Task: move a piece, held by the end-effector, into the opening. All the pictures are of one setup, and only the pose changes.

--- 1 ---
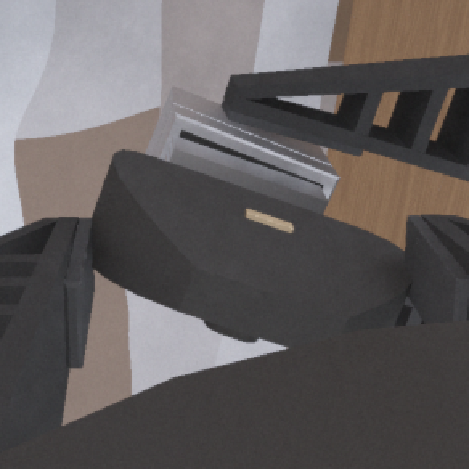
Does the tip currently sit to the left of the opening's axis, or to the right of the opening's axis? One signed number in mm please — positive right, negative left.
-0.7
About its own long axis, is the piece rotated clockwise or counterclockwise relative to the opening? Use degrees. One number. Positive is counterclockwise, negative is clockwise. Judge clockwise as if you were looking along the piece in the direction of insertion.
2
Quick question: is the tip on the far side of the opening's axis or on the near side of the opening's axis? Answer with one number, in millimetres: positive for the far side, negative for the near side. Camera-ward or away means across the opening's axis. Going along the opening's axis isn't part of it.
-1.6
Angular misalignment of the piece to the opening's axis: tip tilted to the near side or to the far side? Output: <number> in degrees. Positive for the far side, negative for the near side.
0
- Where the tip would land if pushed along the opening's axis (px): (230, 183)
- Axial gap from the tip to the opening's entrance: 5.8 mm

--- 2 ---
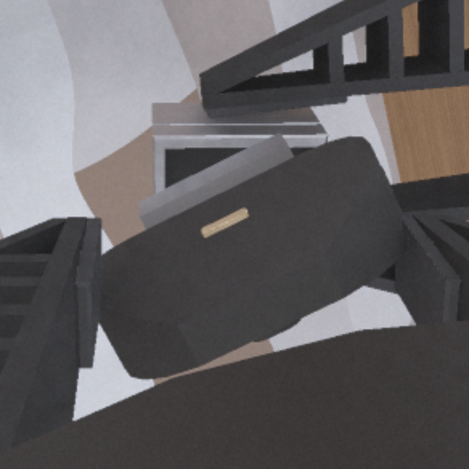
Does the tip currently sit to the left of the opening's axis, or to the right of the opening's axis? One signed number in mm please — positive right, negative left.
-2.5
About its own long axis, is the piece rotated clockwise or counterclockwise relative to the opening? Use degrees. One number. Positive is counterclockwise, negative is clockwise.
26
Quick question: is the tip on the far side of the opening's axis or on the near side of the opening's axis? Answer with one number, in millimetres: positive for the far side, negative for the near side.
-1.5
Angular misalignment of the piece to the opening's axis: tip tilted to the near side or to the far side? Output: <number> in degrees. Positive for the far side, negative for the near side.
3
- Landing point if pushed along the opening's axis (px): (221, 179)
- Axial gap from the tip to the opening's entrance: 9.9 mm
